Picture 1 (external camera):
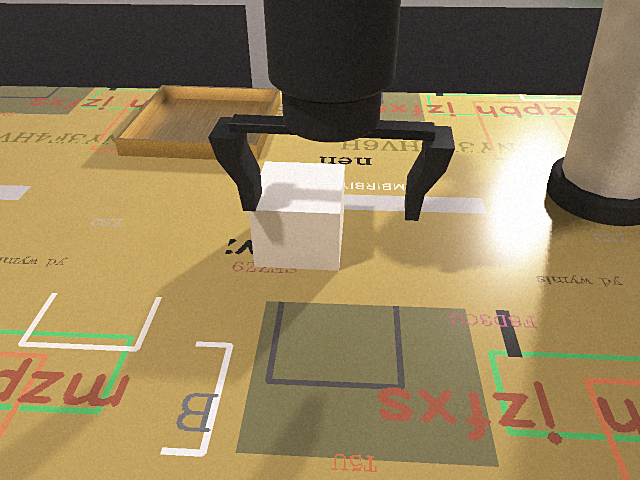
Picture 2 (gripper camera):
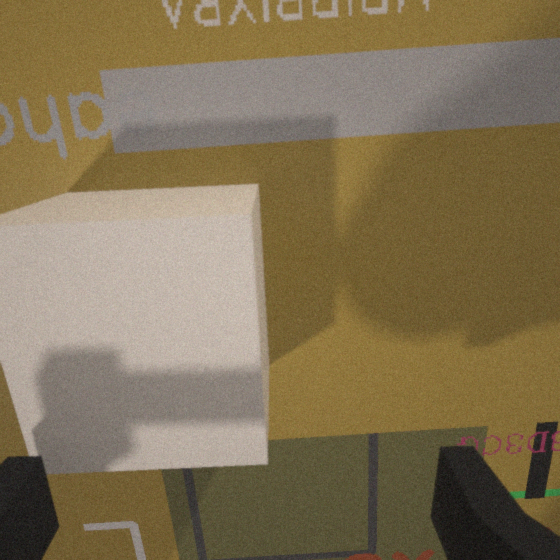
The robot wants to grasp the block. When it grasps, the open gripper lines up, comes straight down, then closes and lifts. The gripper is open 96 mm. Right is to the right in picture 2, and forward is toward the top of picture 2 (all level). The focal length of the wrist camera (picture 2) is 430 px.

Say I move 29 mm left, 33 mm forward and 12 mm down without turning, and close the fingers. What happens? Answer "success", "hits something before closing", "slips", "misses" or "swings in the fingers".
success
